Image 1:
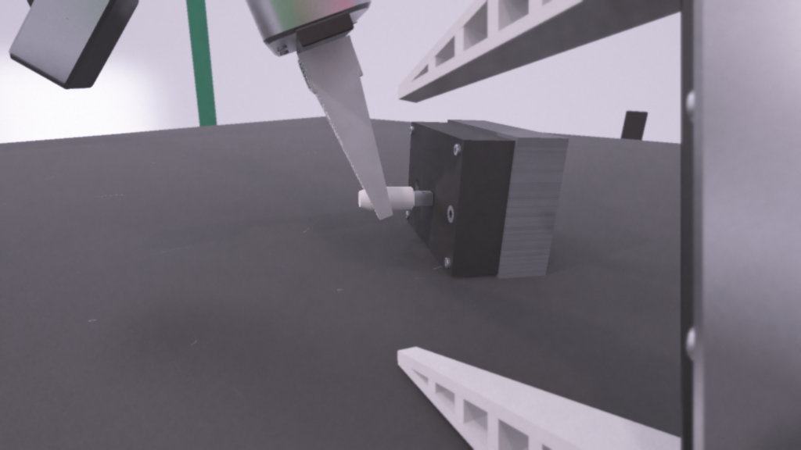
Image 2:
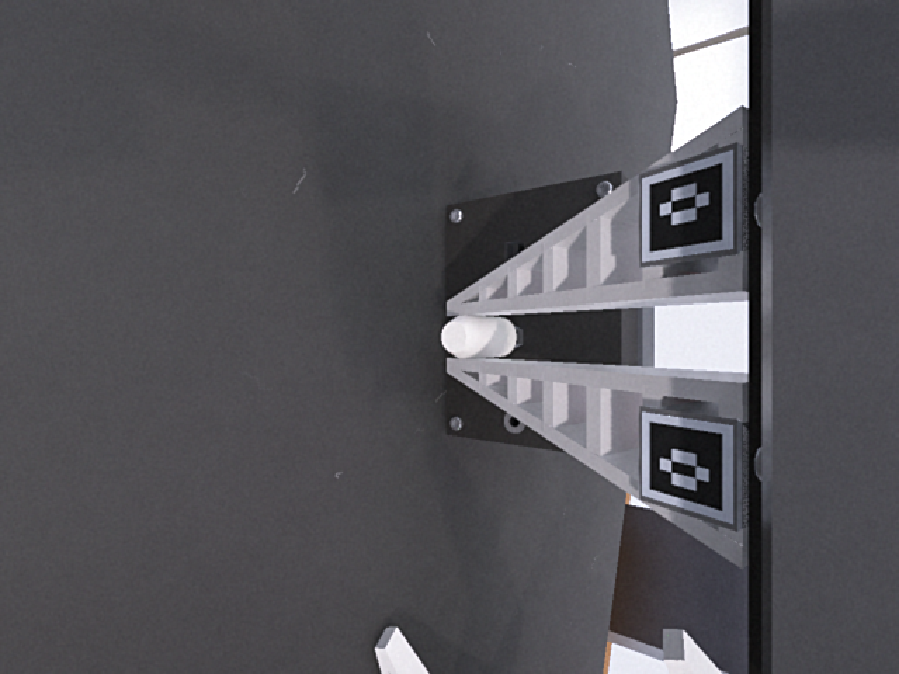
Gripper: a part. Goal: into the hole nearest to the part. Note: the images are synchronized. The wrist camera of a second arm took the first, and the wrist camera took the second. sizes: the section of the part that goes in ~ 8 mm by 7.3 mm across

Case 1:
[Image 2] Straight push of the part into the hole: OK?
Yes. It's lined up and straight, so slide it straight in.
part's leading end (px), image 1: [431, 197]
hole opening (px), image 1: [431, 197]
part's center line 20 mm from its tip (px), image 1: [398, 198]
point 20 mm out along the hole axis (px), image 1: [398, 198]
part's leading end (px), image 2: [514, 337]
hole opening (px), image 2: [514, 336]
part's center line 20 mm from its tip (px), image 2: [489, 337]
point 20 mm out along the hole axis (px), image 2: [489, 336]
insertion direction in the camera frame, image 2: [0.55, 0.00, 0.83]
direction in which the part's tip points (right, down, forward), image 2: [0.55, 0.00, 0.83]
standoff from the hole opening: 0.0001 m
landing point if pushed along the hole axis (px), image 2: [514, 337]
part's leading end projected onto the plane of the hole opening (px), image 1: [431, 197]
